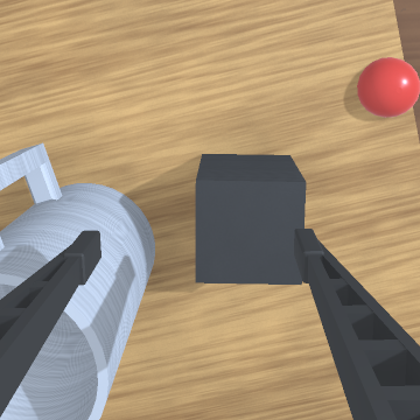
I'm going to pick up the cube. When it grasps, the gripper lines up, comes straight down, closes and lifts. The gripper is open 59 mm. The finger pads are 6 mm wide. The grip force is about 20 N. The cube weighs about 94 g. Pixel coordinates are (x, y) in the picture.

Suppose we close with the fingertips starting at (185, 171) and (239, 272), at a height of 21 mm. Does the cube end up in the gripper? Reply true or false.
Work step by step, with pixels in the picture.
Way in: clear.
The fingers overlap it by 26 mm from their tips.
They meet a corner or a slope.
That's too steep for friction to hold.
Answer: false
